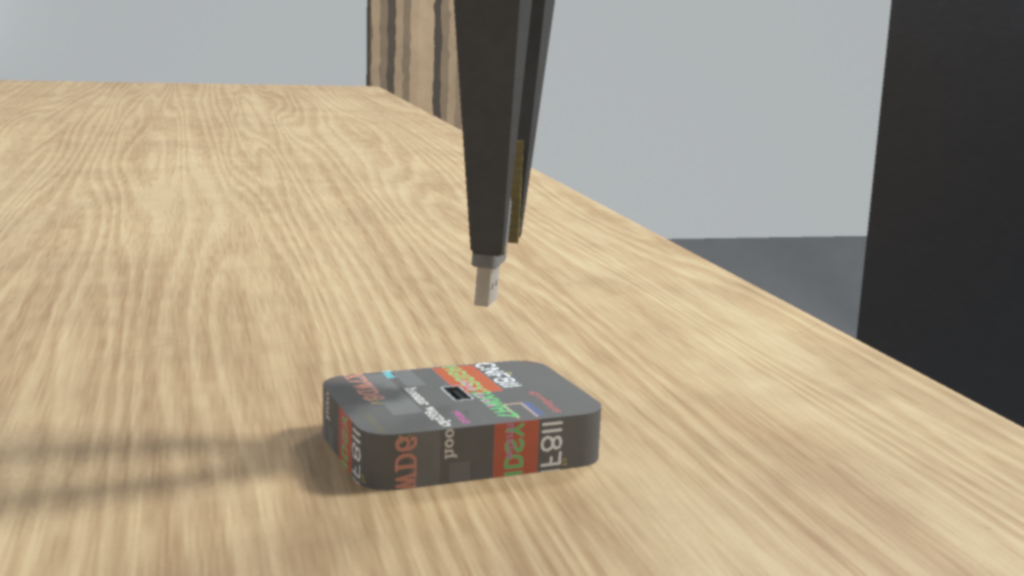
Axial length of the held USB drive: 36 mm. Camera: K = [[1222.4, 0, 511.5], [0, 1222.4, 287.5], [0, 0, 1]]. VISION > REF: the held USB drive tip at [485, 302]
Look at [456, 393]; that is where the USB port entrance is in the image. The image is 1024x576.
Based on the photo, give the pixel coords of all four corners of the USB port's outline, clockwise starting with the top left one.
[441, 387], [457, 386], [472, 398], [456, 400]
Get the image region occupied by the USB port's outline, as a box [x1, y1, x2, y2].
[441, 386, 472, 400]
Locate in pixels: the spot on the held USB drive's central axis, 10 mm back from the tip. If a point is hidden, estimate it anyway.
[488, 269]
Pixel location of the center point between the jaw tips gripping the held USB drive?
[496, 247]
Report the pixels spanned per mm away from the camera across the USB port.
1.0
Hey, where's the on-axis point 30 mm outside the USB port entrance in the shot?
[459, 296]
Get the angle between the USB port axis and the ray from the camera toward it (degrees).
72°
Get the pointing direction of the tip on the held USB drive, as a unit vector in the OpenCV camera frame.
[-0.09, 0.97, 0.21]
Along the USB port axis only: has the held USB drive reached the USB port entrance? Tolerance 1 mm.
No
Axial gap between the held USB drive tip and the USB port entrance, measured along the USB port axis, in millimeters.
27.3 mm
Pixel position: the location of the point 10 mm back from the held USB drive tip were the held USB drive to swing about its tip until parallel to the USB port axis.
[486, 269]
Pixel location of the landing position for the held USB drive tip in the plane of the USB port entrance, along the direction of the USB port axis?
[482, 388]
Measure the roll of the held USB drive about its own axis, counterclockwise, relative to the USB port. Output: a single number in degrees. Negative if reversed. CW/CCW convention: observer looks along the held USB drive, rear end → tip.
-35
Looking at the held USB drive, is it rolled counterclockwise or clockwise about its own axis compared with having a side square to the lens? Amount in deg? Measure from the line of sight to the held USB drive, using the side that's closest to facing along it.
Clockwise, 12°
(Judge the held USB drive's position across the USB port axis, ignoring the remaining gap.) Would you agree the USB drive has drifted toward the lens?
No
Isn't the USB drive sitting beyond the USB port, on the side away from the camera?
Yes
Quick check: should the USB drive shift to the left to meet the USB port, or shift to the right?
It should shift to the left.
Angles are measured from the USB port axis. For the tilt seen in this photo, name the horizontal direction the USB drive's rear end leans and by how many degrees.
Right, 3°
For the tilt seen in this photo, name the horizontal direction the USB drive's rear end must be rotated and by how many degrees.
Left, 3°
